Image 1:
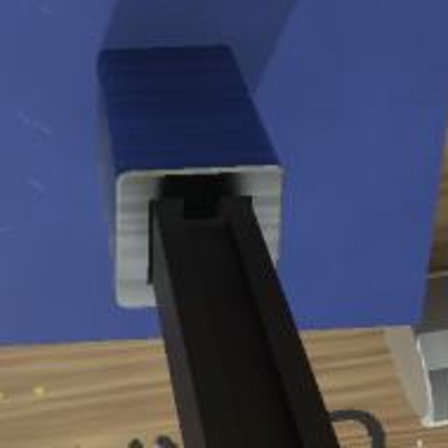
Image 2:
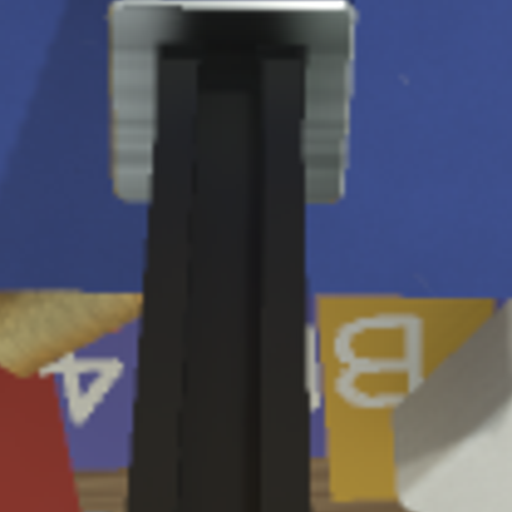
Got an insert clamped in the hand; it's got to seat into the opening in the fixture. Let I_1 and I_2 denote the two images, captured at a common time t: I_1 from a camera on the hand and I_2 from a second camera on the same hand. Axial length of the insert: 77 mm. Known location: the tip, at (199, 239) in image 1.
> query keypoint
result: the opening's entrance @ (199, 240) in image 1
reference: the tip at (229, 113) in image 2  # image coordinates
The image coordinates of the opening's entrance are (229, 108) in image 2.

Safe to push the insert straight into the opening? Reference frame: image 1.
Yes. It's lined up and straight, so slide it straight in.
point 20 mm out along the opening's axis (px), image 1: (236, 380)
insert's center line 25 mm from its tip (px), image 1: (250, 425)
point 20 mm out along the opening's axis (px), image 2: (226, 264)
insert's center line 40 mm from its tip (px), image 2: (220, 458)
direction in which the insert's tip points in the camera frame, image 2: [0.05, -0.67, 0.74]
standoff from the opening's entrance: 0.2 mm
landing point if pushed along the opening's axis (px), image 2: (229, 112)
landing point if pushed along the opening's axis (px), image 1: (199, 237)
